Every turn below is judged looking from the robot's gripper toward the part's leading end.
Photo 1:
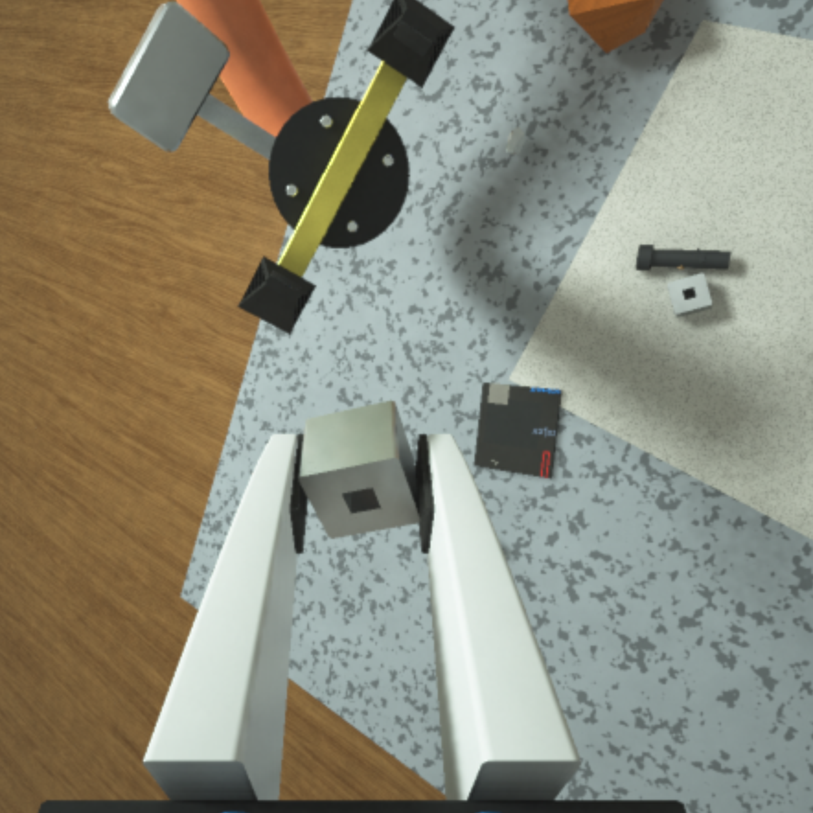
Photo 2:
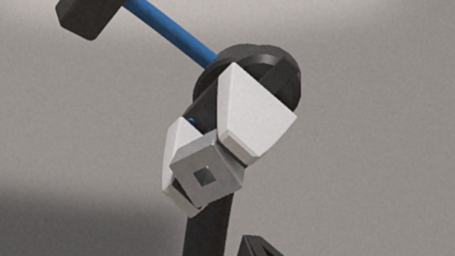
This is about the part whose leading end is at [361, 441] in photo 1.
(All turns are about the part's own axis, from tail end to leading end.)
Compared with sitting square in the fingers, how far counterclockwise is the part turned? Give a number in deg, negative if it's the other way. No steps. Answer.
+16
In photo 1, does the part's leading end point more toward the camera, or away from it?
away
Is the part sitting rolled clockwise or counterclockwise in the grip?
counterclockwise
